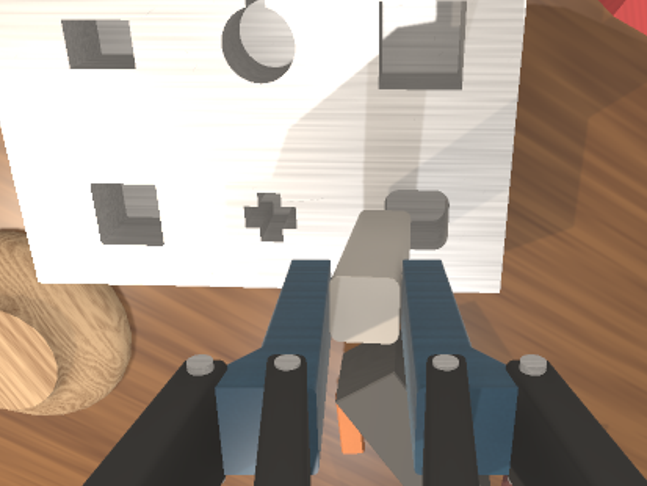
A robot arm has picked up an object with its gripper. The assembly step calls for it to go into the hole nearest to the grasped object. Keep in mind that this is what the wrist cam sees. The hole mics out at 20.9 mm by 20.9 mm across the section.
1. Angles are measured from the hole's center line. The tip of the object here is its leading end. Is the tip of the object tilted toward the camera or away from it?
away

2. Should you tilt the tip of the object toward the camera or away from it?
toward

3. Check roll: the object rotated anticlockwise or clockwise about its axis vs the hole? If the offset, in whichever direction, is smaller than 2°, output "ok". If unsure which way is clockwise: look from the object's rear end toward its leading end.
ok

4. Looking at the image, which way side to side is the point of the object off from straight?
Right

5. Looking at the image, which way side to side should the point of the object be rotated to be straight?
Left

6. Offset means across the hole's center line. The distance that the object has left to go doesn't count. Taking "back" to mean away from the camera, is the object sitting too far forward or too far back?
too far back

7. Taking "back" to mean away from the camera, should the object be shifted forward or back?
forward

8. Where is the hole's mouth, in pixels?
(416, 220)

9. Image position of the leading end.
(384, 235)

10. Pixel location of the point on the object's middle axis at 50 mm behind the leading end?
(370, 288)

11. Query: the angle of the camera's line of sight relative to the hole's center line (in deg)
22°

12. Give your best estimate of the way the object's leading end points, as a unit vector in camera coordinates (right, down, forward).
[0.09, -0.34, 0.94]

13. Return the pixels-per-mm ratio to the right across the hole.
3.1

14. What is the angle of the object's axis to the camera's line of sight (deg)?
16°

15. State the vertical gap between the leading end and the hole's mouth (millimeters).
11 mm

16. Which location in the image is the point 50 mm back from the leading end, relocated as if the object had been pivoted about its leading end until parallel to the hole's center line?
(377, 314)

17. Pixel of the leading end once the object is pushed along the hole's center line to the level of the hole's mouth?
(385, 222)
